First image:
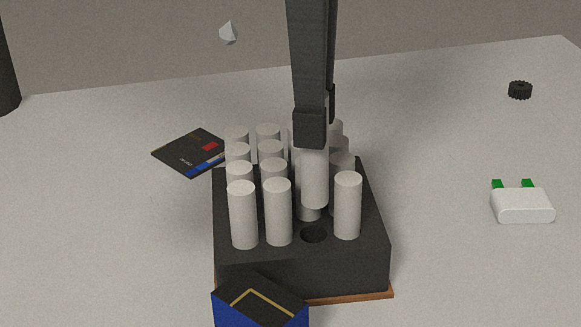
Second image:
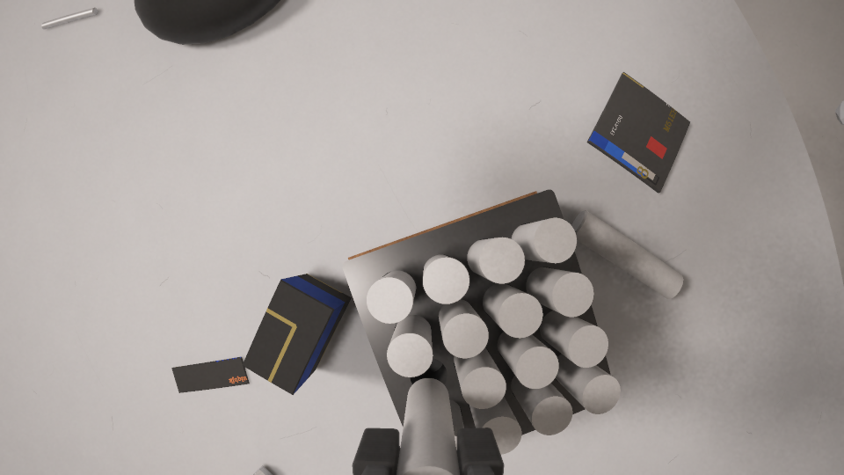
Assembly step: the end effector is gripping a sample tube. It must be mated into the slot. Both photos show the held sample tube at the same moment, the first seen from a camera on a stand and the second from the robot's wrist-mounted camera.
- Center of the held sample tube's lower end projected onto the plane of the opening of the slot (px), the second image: (427, 377)
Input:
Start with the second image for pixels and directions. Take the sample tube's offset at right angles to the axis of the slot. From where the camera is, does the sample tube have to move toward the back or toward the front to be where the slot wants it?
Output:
front
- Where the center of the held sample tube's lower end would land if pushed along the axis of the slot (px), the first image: (314, 234)
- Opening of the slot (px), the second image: (428, 375)
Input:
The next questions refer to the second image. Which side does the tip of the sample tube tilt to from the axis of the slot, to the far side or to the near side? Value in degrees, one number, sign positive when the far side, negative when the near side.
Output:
0.0
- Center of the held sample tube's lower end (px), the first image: (314, 201)
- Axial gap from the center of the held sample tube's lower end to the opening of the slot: 24.8 mm
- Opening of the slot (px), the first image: (313, 234)
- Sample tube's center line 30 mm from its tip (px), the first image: (314, 159)
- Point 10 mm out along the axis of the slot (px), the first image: (313, 221)
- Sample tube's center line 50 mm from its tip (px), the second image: (428, 454)
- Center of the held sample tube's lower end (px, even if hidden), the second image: (428, 396)
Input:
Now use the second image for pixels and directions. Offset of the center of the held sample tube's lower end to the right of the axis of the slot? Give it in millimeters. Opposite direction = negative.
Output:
-0.3
